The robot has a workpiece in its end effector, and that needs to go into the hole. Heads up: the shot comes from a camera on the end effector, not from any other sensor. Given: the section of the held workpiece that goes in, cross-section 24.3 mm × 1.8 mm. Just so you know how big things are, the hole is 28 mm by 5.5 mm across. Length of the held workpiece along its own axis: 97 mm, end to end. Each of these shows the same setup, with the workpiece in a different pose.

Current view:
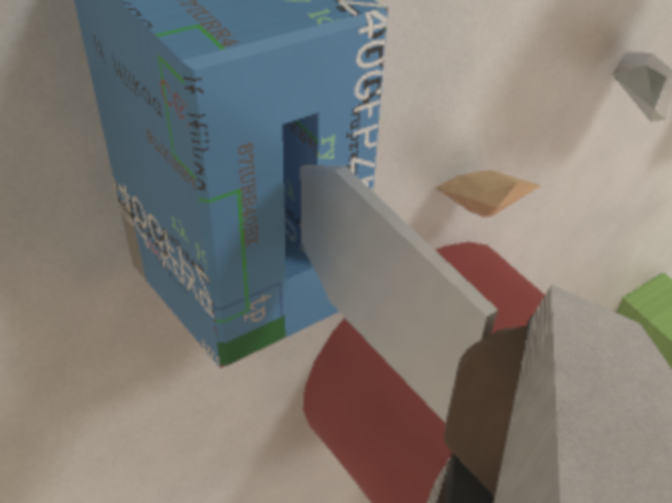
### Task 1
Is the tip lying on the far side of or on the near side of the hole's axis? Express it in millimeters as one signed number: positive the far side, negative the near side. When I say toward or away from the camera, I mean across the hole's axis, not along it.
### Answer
0.0
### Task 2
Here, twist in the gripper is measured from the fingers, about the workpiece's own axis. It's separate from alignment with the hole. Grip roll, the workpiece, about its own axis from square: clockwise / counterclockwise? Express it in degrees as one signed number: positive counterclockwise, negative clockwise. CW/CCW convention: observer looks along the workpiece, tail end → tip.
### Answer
21.0
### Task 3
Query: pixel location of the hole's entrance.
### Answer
[301, 202]
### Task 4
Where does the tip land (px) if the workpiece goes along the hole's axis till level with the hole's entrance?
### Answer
[301, 202]
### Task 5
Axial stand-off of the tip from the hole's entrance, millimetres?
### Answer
0.6 mm

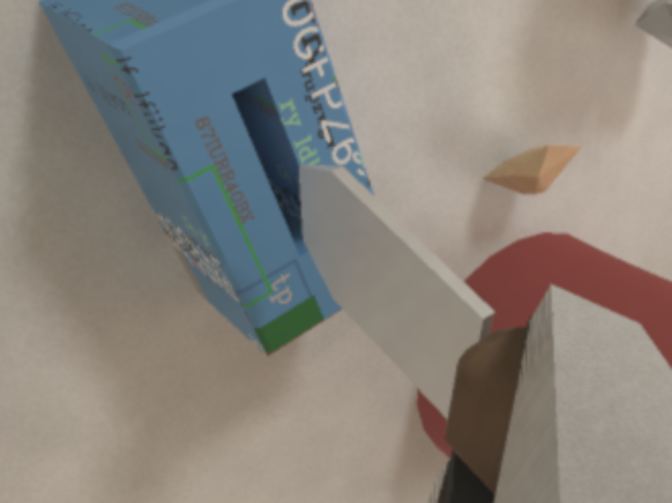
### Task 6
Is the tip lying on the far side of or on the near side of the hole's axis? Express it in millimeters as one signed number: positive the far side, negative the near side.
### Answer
-2.6
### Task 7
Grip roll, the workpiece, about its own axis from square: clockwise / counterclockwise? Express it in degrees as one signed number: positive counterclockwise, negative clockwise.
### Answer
23.8
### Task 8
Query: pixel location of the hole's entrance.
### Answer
[283, 173]
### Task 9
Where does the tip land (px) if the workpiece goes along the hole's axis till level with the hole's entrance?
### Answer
[262, 176]
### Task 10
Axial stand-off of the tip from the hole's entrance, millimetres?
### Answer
12.0 mm

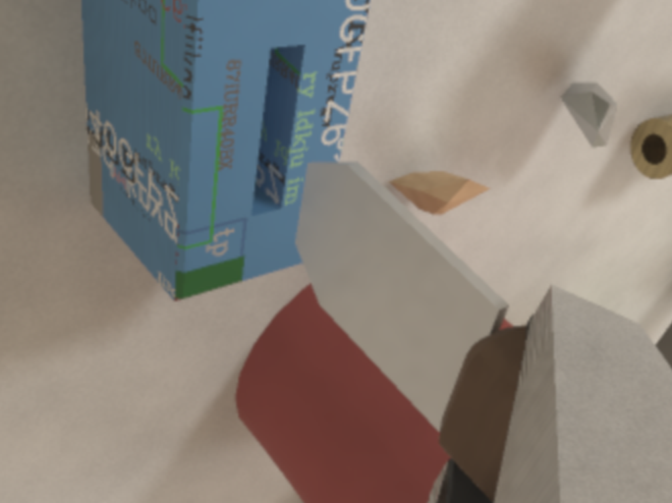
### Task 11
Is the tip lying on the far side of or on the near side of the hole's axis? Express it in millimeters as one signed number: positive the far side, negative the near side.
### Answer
-1.4
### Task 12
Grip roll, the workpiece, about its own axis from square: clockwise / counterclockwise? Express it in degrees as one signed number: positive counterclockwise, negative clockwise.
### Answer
12.3
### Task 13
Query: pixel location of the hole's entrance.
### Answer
[276, 135]
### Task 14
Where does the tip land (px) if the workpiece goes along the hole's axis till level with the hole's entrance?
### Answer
[251, 150]
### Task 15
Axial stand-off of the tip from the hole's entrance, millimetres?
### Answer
13.0 mm

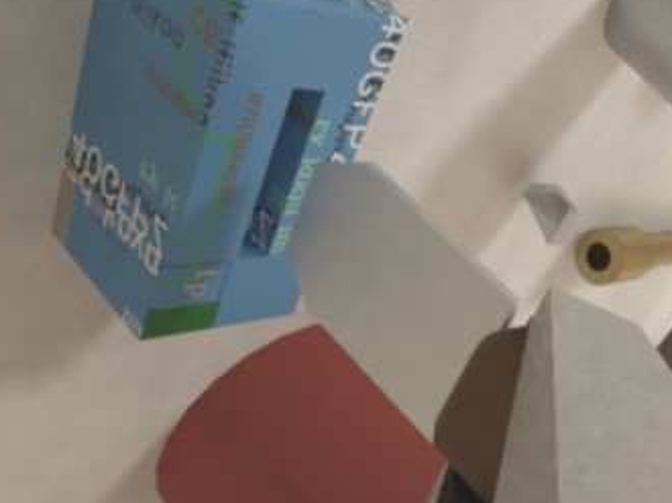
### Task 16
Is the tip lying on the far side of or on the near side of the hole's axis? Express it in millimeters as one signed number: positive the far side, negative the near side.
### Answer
0.0
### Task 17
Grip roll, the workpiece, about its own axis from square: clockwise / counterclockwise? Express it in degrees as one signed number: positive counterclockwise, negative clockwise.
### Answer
0.0
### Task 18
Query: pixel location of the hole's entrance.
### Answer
[279, 179]
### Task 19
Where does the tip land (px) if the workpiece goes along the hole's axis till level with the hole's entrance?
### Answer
[279, 179]
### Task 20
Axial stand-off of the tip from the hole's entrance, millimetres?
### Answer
6.0 mm

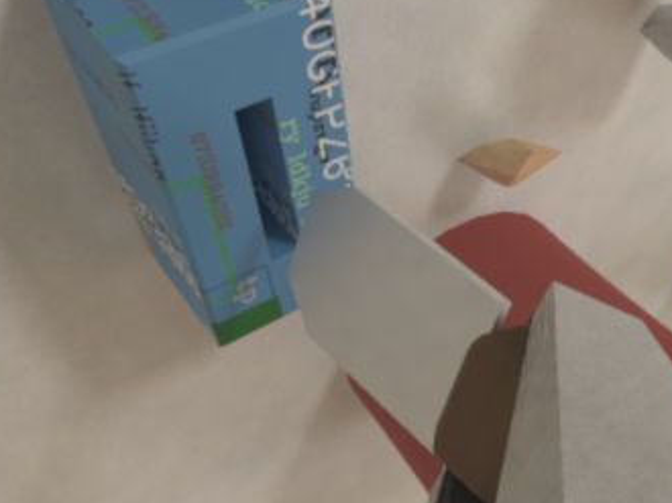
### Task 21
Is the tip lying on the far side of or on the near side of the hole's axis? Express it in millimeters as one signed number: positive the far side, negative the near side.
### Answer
4.0
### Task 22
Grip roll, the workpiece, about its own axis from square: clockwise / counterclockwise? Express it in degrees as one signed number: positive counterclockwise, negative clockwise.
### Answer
-0.1
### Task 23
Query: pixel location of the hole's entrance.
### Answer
[271, 186]
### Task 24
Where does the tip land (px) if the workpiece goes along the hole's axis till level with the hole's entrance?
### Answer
[277, 207]
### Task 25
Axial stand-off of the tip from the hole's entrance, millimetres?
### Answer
6.9 mm
